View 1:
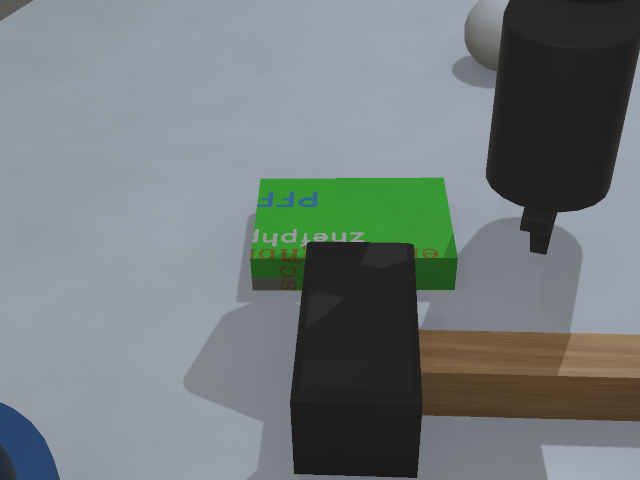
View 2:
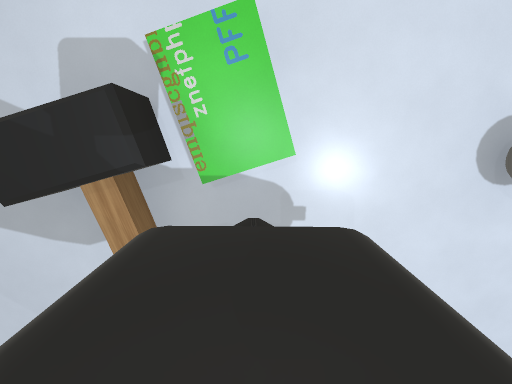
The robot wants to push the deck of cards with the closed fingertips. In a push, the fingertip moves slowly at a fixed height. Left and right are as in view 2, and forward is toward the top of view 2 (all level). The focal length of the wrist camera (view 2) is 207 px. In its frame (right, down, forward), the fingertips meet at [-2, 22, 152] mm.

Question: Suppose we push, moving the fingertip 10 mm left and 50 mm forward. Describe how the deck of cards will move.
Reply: It slides along with almost no turn.

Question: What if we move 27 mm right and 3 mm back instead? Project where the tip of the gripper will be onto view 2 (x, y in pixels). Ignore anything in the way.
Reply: [290, 225]
